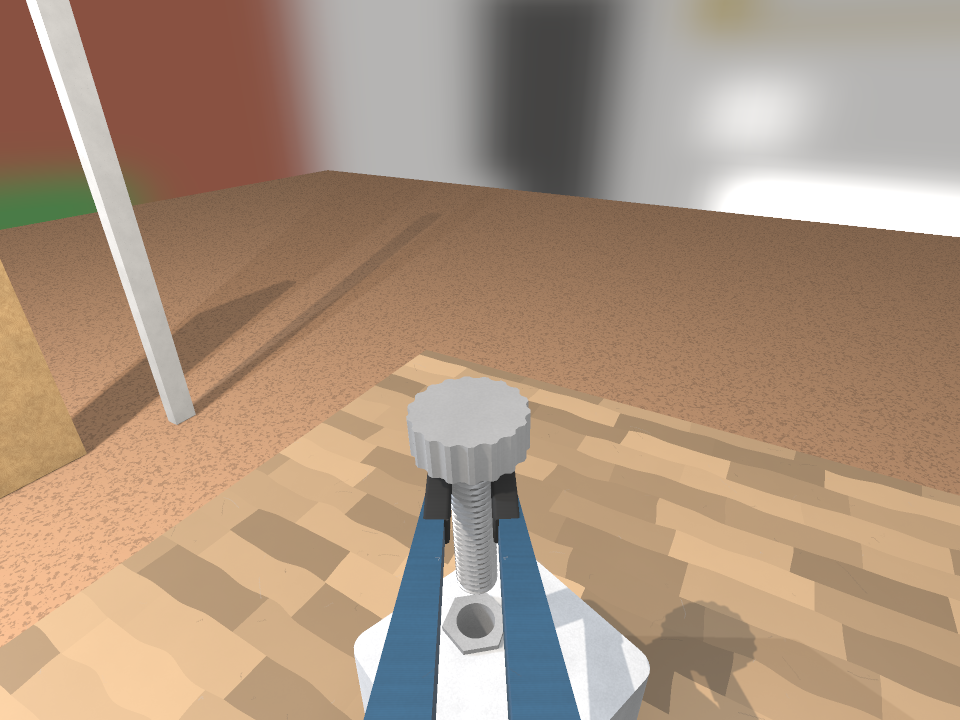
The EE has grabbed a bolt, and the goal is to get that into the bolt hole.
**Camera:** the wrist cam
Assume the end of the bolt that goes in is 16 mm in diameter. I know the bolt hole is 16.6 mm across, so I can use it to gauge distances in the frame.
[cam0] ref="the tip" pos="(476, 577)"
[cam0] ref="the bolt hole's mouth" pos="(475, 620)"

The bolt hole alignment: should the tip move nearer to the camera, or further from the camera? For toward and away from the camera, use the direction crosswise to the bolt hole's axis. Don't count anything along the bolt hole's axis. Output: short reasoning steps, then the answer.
Tip at (476, 577), bolt hole at (475, 620)
Gap along the axis ≈ 34.6 mm
Pushed straight in, it lands at (476, 634)
Its miss has a component of 14.1 px nearer to the camera
Scale that way ≈ 2.2 px/mm
Offset = 14.1 / 2.2 = 6.4 mm
Answer: further
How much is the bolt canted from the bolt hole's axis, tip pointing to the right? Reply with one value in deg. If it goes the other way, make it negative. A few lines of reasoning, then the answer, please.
Tip at (476, 577)
50 mm back along its center line: (471, 478)
If it were straight, that would be at (477, 476)
The difference has a component of 5.4 px to the left
At about 2.96 px/mm, that's 5.4 / 2.96 = 1.8 mm
Its rear end leans asin(1.8 / 50) = 2° that way, so its tip points to the right
Answer: 2
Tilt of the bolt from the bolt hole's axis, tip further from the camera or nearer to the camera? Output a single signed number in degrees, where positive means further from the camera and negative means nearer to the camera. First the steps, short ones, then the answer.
Tip at (476, 577)
50 mm back along its center line: (471, 478)
If it were straight, that would be at (477, 476)
The difference has a component of 1.7 px nearer to the camera
At about 2.0 px/mm, that's 1.7 / 2.0 = 0.8 mm
Its rear end leans asin(0.8 / 50) = 1° that way, so its tip points further from the camera
Answer: 1
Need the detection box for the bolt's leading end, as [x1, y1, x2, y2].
[458, 562, 495, 594]
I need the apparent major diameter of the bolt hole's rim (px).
39 px
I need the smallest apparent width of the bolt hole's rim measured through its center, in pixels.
35 px
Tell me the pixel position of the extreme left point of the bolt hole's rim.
(456, 620)
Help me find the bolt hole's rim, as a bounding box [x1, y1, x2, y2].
[456, 603, 495, 638]
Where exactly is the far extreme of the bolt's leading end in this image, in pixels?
(476, 562)
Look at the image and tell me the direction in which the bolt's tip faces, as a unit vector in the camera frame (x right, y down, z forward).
[0.03, 0.87, 0.49]
